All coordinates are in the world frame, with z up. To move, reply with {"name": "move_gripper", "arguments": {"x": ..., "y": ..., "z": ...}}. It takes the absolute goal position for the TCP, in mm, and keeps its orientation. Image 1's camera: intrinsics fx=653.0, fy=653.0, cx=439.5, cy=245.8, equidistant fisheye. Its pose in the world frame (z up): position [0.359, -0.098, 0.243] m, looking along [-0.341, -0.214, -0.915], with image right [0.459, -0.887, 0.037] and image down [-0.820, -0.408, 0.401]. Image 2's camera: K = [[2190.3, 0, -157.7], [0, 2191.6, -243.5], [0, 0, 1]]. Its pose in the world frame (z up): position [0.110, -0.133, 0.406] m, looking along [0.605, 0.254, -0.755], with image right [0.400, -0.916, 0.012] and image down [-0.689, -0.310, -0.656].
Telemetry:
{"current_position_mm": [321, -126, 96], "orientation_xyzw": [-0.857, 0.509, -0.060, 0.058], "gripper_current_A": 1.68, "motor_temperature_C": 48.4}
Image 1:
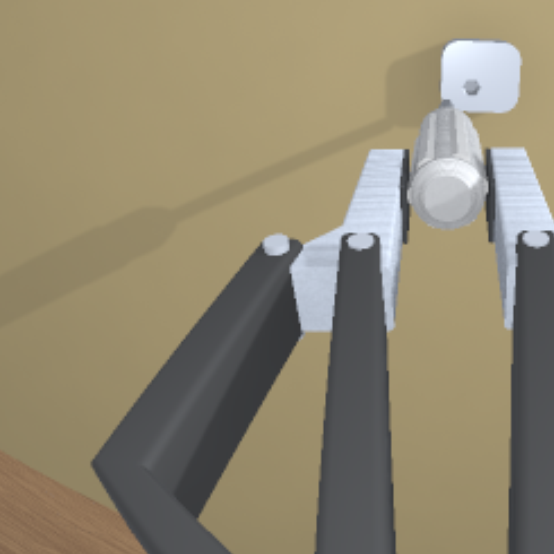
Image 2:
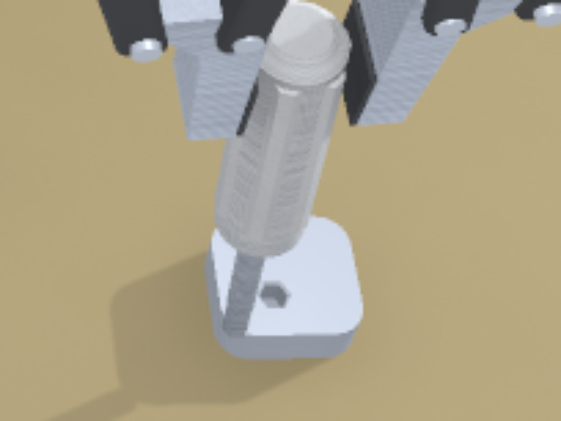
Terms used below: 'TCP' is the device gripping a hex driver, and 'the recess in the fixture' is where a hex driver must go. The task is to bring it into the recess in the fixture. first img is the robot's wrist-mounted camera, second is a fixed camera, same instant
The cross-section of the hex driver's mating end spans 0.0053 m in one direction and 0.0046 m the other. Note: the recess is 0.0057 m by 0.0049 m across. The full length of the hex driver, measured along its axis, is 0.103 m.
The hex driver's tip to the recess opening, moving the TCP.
{"name": "move_gripper", "arguments": {"x": 331, "y": -131, "z": 96}}
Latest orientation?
[-0.857, 0.509, -0.060, 0.058]
